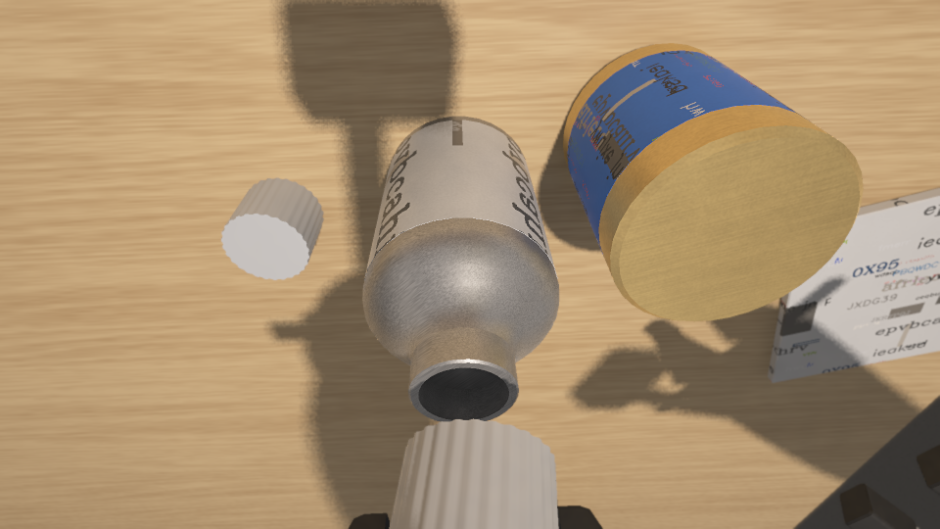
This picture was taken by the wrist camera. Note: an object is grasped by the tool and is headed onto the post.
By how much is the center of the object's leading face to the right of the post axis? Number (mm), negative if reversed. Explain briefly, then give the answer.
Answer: Leading end at (479, 459), post at (463, 396)
Gap along the axis ≈ 16.5 mm
Pushed straight on, it lands at (476, 395)
Its miss has a component of 12.6 px to the right
Scale that way ≈ 3.99 px/mm
Offset = 12.6 / 3.99 = 3.2 mm
Answer: 3.2
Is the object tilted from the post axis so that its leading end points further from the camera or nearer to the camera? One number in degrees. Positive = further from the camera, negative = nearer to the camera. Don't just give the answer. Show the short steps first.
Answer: If it were straight, the object would be seen about 63° from end-on
It's seen about 64° from end-on
Its back end leans 64 - 63 = 1° further from the camera, so its leading end points nearer to the camera
Answer: -1
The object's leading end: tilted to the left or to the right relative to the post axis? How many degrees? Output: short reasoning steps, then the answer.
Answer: Leading end at (479, 459)
10 mm back along its center line: (476, 506)
If it were straight, that would be at (481, 506)
The difference has a component of 5.9 px to the left
At about 4.85 px/mm, that's 5.9 / 4.85 = 1.2 mm
Its back end leans asin(1.2 / 10) = 7° that way, so its leading end points to the right
Answer: 7° right
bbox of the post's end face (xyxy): [410, 362, 516, 424]
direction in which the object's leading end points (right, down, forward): [0.09, -0.64, 0.76]
